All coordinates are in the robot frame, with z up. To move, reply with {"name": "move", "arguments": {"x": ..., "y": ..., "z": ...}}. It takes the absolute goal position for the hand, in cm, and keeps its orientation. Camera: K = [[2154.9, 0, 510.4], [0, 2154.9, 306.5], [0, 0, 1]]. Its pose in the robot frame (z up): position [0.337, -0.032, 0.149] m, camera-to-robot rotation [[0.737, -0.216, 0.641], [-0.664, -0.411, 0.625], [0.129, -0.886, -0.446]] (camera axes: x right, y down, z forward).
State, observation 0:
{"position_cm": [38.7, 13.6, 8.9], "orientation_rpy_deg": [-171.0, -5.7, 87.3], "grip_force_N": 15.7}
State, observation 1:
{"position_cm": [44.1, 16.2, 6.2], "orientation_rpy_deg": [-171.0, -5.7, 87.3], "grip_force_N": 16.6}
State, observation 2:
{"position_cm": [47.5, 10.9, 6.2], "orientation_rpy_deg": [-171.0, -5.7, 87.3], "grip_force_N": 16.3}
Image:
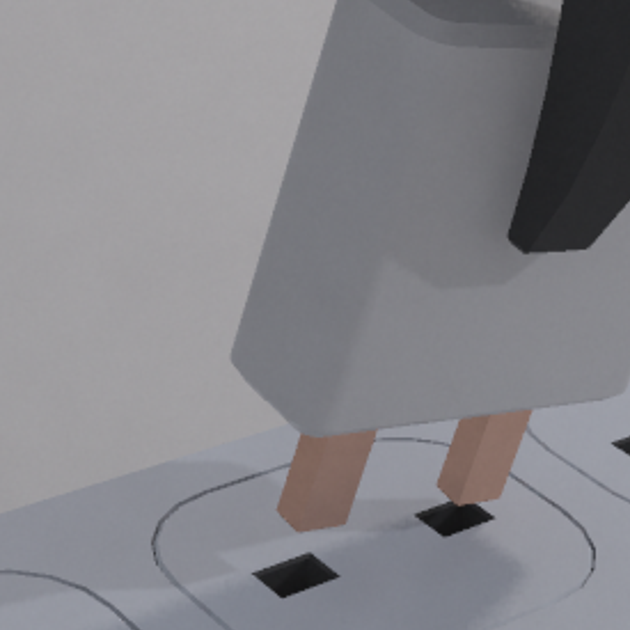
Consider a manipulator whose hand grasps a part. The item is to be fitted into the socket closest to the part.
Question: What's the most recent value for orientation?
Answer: [-171.0, -5.7, 87.3]

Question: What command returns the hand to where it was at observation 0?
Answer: {"name": "move", "arguments": {"x": 38.7, "y": 13.6, "z": 8.9}}

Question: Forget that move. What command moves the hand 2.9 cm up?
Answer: {"name": "move", "arguments": {"x": 47.5, "y": 10.9, "z": 9.1}}
